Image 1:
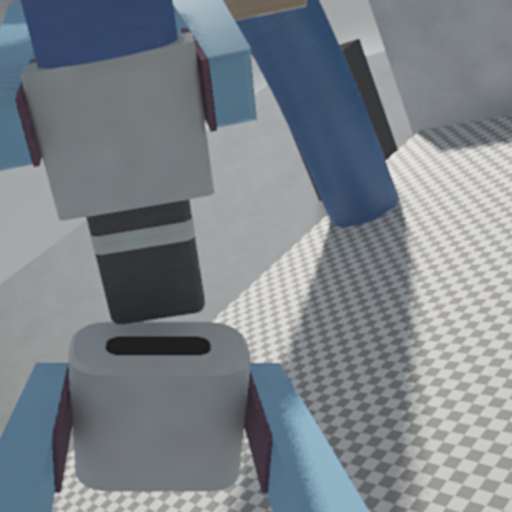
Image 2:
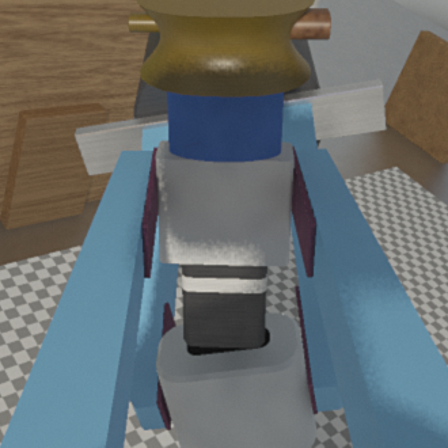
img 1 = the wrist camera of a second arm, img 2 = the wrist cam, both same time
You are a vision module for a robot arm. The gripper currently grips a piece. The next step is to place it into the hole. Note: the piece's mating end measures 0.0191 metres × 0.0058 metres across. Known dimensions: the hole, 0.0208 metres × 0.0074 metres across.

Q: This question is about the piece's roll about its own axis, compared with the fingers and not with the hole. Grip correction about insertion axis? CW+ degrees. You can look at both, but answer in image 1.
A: -3°

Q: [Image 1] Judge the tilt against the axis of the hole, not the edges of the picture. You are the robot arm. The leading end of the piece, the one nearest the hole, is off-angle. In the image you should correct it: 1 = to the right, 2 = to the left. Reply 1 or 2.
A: 2

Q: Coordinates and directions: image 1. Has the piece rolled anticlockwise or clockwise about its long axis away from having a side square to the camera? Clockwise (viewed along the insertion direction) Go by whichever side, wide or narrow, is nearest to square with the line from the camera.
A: Clockwise

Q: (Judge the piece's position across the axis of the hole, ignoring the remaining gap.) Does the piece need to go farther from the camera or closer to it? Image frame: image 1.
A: Closer to the camera, by 4.7 mm.

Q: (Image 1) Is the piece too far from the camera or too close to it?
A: Too far from the camera, by 4.7 mm.

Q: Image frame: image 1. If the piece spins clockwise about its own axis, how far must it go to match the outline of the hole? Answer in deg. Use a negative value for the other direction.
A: -1

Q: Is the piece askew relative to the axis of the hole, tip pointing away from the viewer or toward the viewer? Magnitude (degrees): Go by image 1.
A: Away, 3 degrees

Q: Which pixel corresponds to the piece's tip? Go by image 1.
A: [158, 312]

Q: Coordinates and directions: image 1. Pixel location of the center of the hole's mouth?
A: [158, 345]

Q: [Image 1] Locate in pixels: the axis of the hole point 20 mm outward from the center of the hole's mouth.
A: [159, 251]

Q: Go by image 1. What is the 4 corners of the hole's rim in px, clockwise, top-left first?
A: [106, 336], [209, 336], [212, 355], [104, 355]

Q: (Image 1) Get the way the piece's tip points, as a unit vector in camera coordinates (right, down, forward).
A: [0.18, 0.83, 0.53]

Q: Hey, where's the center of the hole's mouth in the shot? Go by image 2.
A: [228, 340]

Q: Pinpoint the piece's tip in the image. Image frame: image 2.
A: [224, 339]

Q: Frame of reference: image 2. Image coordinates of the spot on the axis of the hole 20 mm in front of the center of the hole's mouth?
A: [212, 276]

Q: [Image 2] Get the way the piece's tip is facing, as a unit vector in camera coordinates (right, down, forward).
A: [0.01, 0.92, 0.40]

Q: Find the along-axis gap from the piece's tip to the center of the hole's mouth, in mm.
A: 5.0 mm

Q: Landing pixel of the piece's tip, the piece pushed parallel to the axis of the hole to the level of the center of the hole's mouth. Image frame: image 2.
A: [227, 355]

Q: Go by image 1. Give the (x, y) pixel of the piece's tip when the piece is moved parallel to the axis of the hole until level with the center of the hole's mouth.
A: [157, 333]
